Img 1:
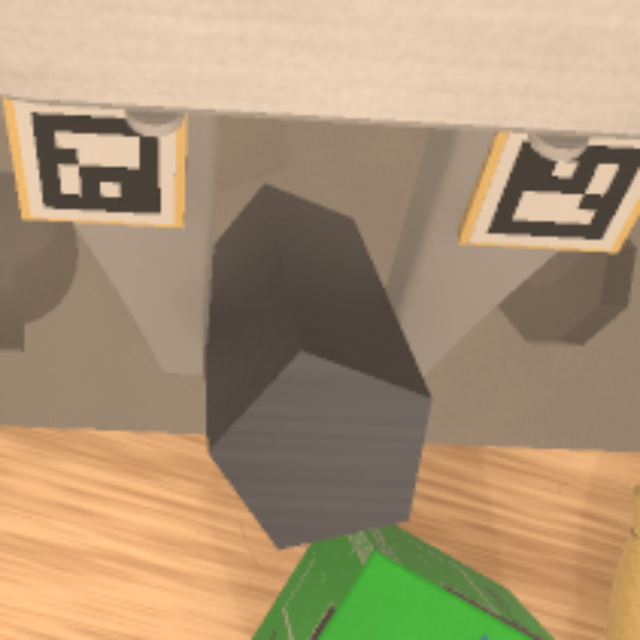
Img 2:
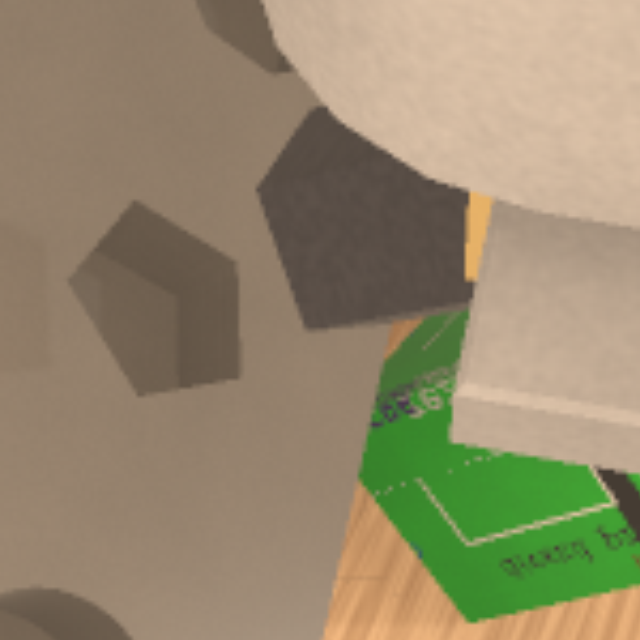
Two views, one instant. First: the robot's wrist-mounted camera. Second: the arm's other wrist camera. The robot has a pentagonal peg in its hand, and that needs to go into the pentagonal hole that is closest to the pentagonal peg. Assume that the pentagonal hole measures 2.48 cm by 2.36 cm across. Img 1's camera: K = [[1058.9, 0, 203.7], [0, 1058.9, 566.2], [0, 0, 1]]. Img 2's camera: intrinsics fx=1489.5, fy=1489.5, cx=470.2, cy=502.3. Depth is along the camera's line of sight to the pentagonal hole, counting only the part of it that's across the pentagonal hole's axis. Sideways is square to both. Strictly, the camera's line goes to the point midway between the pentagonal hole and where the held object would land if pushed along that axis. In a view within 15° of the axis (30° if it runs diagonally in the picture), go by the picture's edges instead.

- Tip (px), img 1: (282, 263)
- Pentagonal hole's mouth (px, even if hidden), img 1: (285, 262)
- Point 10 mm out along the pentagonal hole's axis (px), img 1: (289, 262)
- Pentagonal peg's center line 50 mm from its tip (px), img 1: (313, 402)
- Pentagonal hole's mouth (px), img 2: (165, 303)
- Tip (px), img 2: (329, 230)
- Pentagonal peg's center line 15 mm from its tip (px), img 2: (455, 203)
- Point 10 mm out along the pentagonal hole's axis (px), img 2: (212, 276)
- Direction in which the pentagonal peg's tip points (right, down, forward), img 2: [-0.87, 0.09, 0.48]
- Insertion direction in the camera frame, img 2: [-0.68, 0.21, 0.70]
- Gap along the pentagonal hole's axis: 32.8 mm
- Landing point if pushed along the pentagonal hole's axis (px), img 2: (161, 323)
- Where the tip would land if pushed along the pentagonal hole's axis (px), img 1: (269, 262)
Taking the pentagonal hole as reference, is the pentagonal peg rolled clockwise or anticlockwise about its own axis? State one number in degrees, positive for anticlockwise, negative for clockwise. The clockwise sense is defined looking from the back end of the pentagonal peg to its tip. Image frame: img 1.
-1
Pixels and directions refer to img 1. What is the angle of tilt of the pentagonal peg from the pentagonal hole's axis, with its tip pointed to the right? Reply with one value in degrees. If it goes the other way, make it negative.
0
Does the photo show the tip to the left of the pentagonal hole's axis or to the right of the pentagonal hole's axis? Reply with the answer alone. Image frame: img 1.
Left
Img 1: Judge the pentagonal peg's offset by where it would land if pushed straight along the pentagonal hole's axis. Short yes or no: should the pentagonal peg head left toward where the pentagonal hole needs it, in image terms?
No
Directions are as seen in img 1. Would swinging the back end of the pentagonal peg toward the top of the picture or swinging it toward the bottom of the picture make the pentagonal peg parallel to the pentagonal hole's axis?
Up
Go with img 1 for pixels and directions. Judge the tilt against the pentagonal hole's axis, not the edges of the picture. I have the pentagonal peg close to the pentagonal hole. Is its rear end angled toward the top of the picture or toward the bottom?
Bottom
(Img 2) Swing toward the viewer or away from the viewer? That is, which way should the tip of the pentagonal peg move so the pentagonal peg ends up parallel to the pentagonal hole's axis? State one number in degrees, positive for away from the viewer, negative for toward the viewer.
12
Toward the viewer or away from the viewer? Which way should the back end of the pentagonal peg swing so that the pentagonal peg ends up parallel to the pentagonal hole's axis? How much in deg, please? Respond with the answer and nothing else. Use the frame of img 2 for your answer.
Toward, 12 deg
